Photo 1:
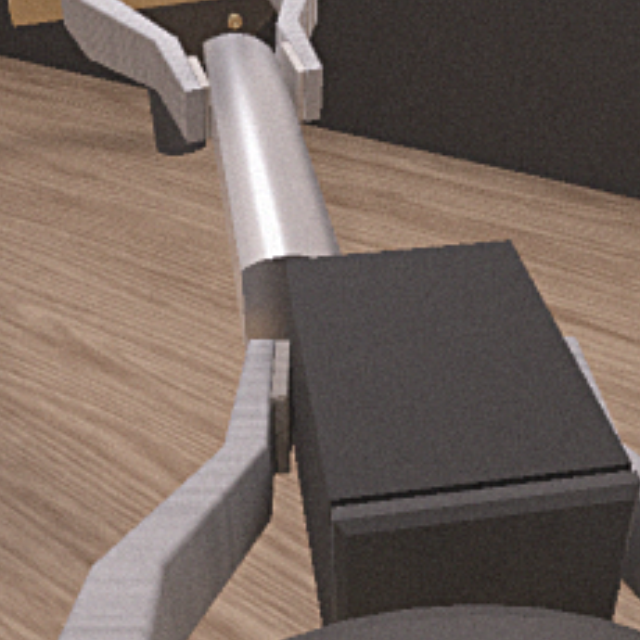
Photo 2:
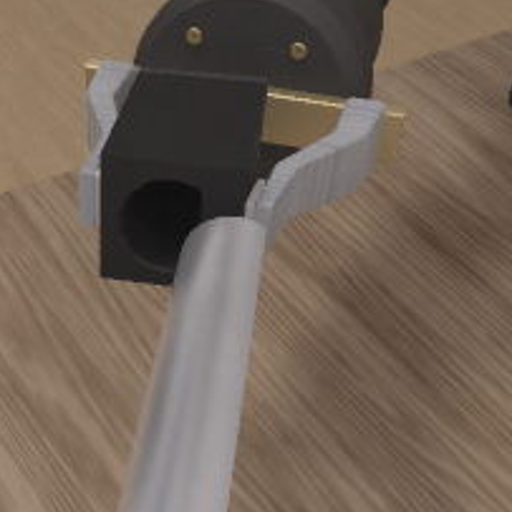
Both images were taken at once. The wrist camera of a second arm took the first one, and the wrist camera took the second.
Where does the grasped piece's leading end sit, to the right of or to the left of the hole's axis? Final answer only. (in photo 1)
left
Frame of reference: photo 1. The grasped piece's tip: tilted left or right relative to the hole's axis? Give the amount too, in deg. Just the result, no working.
right, 1 degree
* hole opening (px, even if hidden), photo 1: (396, 340)
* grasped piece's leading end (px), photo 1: (286, 316)
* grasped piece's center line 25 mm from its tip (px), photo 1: (270, 246)
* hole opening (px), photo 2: (169, 227)
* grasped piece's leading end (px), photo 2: (231, 261)
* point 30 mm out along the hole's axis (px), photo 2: (149, 290)
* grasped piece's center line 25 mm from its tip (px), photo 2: (221, 320)
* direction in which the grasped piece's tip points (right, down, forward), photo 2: [0.21, -0.69, 0.69]
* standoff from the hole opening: 11.4 mm
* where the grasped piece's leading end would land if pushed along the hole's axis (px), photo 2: (236, 238)
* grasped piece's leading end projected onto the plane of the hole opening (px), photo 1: (292, 354)
